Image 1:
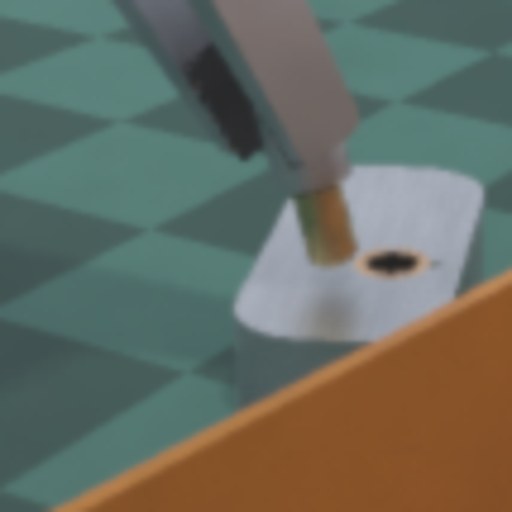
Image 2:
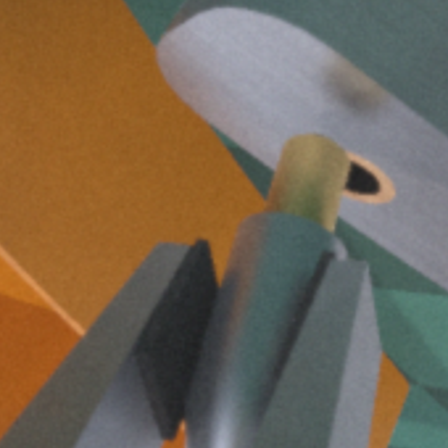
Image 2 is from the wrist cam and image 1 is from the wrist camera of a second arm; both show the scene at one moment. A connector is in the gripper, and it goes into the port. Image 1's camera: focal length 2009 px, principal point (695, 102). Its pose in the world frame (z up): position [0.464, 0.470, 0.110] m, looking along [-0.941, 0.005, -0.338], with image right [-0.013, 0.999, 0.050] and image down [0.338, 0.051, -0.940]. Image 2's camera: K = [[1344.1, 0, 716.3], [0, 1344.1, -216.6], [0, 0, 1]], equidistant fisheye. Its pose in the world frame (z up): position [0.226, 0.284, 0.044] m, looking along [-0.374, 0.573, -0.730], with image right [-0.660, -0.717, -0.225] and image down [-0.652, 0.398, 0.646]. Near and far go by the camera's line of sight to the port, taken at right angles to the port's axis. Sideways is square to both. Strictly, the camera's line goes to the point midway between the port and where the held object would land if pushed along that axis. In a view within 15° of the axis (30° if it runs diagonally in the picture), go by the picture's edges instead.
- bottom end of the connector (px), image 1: (335, 261)
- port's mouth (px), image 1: (392, 263)
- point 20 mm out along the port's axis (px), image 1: (392, 149)
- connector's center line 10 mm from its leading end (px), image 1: (320, 203)
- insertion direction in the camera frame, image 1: [-0.05, 0.94, 0.34]
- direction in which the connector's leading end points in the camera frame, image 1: [0.19, 0.94, 0.28]
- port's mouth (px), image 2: (349, 175)
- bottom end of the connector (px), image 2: (318, 148)
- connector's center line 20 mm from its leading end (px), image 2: (279, 291)
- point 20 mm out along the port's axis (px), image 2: (286, 313)
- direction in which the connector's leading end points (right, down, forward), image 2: [0.01, -0.57, 0.82]
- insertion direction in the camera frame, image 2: [0.22, -0.65, 0.73]
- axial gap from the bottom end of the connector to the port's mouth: 3.5 mm
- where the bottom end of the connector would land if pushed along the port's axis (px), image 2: (330, 124)
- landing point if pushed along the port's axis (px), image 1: (335, 281)
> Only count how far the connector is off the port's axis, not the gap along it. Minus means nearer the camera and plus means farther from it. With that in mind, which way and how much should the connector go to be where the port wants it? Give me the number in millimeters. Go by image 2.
+10.2 mm
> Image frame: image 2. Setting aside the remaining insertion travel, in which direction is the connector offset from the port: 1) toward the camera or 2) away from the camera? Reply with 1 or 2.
1
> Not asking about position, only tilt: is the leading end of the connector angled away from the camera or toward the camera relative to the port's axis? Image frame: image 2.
away
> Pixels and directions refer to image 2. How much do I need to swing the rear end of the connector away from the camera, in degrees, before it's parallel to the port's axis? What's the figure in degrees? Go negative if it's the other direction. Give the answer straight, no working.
+11
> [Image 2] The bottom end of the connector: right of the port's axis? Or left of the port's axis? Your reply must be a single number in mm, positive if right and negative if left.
-4.6
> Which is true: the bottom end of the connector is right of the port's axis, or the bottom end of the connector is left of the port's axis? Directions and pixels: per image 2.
left
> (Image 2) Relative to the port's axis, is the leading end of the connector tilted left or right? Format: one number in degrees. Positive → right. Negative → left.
-8
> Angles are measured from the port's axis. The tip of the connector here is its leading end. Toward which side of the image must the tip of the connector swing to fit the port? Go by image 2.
Right
